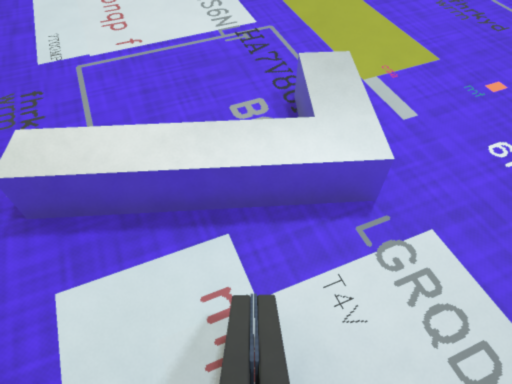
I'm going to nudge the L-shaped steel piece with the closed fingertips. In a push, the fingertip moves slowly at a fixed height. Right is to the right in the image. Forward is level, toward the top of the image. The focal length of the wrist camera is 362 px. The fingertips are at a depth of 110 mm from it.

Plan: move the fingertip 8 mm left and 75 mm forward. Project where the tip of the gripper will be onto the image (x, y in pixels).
(236, 150)

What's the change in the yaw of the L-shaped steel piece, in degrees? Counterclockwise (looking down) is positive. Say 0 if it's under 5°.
0

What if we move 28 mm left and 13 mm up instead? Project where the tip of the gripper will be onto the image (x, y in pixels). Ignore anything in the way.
(153, 310)
